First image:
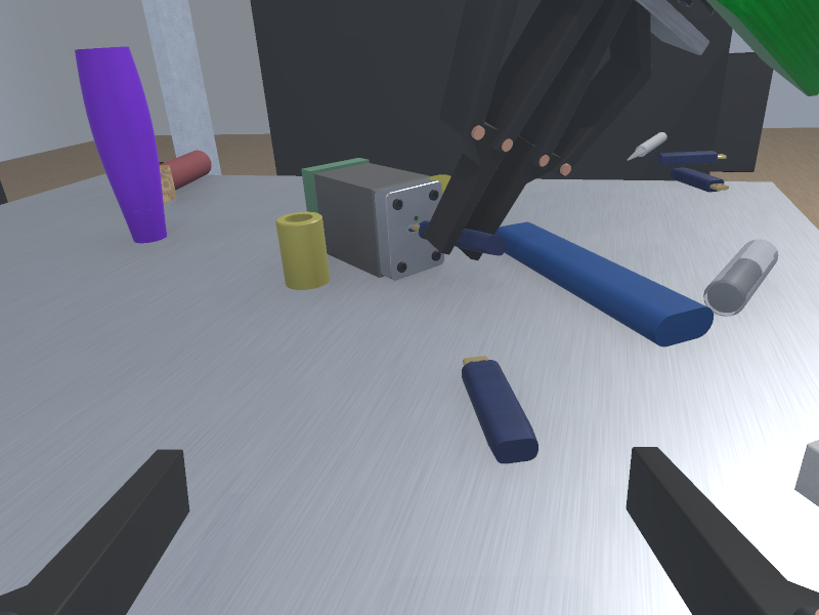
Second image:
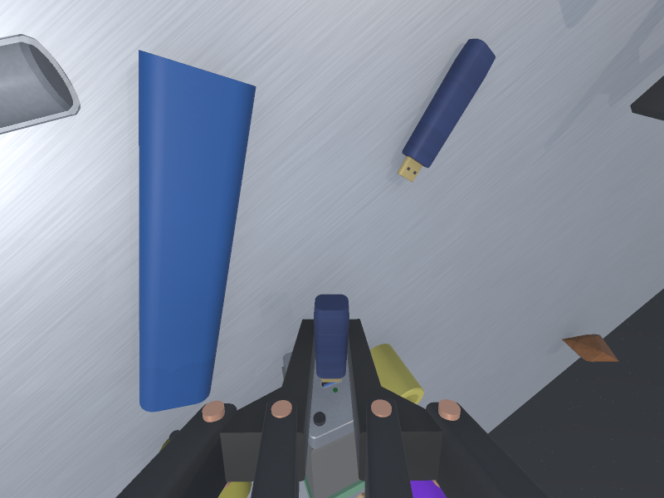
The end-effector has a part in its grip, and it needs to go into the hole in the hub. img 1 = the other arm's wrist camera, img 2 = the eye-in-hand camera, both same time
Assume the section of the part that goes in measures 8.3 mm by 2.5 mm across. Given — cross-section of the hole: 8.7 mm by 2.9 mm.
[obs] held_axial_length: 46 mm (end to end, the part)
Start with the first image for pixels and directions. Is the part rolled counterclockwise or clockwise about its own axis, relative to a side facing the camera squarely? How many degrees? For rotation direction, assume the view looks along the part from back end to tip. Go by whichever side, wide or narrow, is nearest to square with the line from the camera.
0 degrees
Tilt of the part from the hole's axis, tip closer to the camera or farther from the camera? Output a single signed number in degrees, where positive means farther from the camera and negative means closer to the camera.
+1
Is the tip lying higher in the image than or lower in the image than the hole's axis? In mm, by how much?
0 mm
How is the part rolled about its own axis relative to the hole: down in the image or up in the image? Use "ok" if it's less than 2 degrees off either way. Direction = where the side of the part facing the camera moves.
Up
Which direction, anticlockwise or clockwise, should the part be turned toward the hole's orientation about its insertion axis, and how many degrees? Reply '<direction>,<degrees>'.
anticlockwise,23
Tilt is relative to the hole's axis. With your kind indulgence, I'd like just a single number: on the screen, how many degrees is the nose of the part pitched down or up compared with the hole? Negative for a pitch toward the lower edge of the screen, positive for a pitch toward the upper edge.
-3°
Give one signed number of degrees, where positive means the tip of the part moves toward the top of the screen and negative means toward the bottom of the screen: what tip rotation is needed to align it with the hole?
3
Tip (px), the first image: [418, 228]
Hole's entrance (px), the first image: [416, 227]
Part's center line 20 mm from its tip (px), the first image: [449, 235]
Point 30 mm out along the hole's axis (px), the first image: [463, 242]
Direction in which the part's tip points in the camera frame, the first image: [-0.62, -0.24, 0.74]
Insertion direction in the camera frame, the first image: [-0.61, -0.30, 0.73]
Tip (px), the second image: [330, 379]
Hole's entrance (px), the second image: [331, 381]
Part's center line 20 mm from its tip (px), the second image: [331, 350]
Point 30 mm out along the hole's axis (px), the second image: [331, 332]
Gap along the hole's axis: 1 mm
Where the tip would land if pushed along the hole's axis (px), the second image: [330, 381]
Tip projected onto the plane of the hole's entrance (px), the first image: [416, 227]
